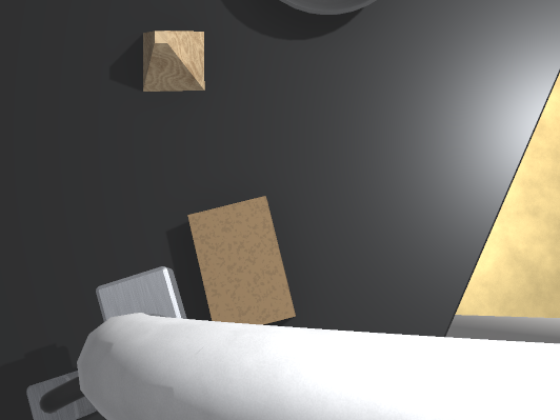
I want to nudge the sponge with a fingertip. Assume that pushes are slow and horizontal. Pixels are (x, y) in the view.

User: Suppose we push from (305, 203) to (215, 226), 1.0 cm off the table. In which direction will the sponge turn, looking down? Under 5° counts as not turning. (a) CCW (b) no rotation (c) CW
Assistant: a
